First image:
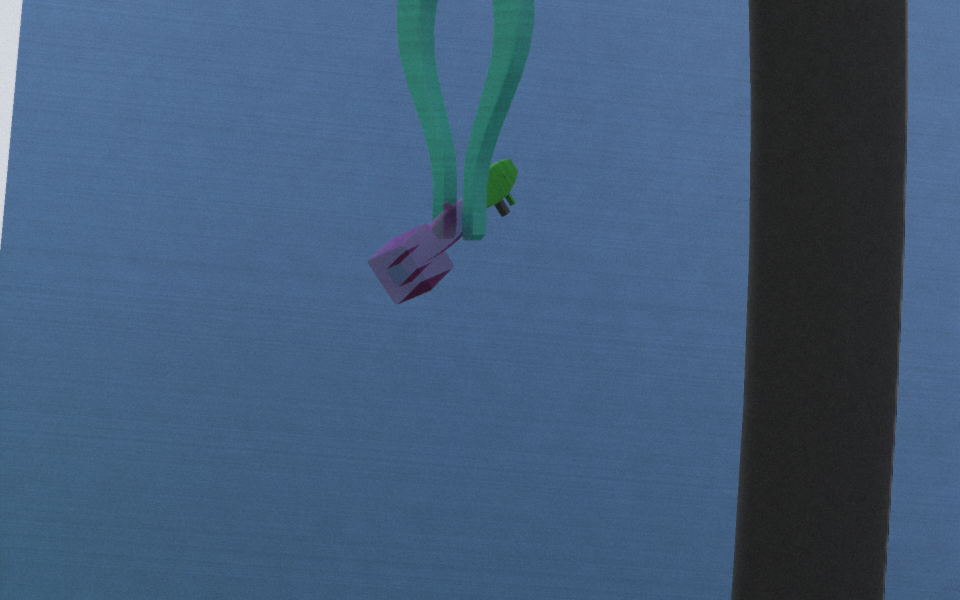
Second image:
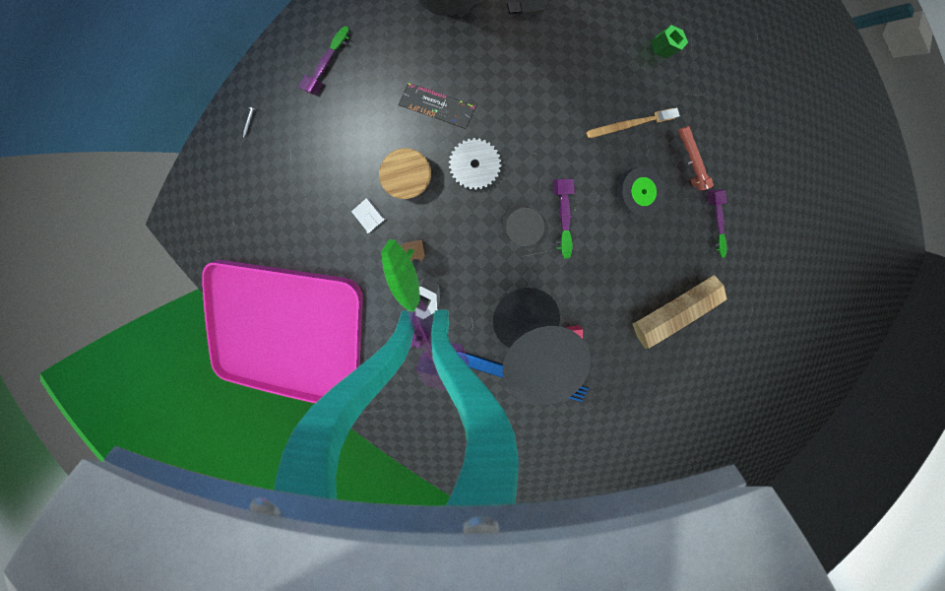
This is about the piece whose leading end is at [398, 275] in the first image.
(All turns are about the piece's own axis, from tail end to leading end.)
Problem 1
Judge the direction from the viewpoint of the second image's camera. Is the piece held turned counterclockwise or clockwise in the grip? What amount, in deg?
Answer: Clockwise, 19 degrees
